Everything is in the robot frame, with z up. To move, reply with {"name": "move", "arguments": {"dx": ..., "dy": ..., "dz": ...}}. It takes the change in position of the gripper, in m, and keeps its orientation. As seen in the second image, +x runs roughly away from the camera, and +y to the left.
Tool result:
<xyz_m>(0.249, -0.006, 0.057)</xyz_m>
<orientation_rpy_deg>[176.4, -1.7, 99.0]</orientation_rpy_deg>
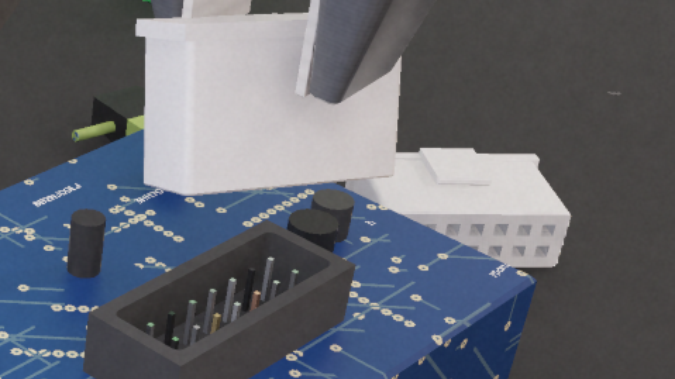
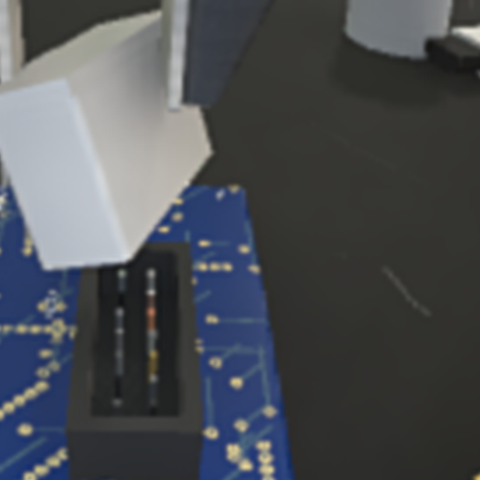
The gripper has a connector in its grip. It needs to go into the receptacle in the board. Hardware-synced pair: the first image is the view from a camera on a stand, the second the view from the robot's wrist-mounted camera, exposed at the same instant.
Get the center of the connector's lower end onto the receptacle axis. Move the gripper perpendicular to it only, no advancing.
{"name": "move", "arguments": {"dx": -0.006, "dy": -0.001, "dz": 0.000}}
